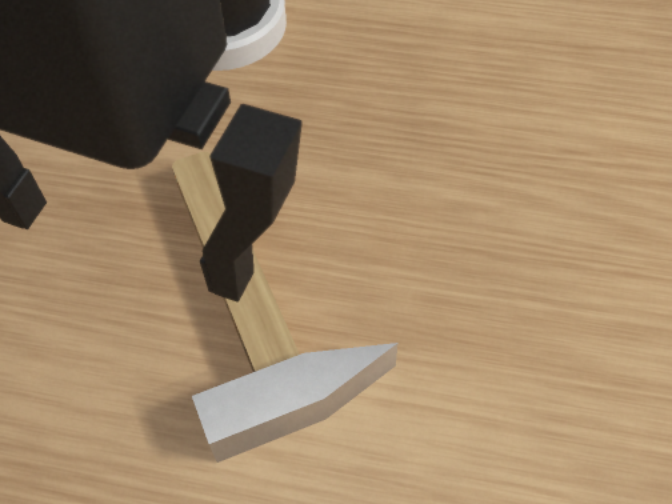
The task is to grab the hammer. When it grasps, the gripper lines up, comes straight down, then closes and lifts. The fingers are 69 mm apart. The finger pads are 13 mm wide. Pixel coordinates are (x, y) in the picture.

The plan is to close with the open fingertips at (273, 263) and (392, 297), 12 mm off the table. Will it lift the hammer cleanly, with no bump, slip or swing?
No.
